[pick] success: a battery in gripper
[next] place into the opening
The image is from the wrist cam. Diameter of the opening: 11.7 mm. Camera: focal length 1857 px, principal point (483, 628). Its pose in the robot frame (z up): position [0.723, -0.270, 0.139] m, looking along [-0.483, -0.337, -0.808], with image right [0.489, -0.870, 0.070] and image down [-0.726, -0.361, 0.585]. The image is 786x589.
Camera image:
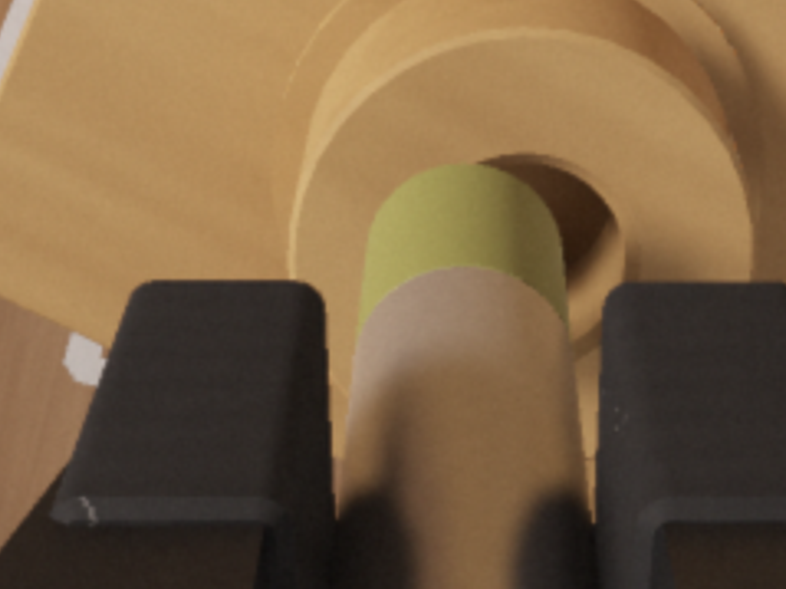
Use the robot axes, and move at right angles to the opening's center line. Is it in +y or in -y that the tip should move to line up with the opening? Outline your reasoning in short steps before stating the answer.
Move right ≈ 3.2 mm, along [0.52, -0.85, 0.06]
Move away from the camera ≈ 3.0 mm, along [-0.85, -0.52, 0.04]
y: 3.2 × -0.85 + 3.0 × -0.52 = -4.3 mm
=> -y
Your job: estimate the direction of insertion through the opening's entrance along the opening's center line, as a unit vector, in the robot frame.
[0.00, -0.07, -1.00]
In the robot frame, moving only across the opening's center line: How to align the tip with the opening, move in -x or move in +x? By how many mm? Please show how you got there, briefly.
Move right ≈ 3.2 mm, along [0.52, -0.85, 0.06]
Move away from the camera ≈ 3.0 mm, along [-0.85, -0.52, 0.04]
x: 3.2 × 0.52 + 3.0 × -0.85 = -0.9 mm
=> -x, 0.9 mm
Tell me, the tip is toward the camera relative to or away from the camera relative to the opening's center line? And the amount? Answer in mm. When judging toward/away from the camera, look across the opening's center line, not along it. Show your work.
Tip at (464, 255), opening at (523, 267)
Gap along the axis ≈ 5.1 mm
Pushed straight in, it lands at (464, 219)
Its miss has a component of 49.4 px toward the camera
Scale that way ≈ 16.75 px/mm
Offset = 49.4 / 16.75 = 2.9 mm
=> toward, 2.9 mm
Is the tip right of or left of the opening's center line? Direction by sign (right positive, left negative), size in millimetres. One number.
-3.2
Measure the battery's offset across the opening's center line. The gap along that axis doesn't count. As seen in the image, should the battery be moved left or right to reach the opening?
Right
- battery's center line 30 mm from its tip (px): (464, 546)
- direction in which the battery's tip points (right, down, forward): [-0.01, -0.56, 0.83]
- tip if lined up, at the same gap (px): (525, 304)
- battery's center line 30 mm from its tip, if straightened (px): (464, 546)
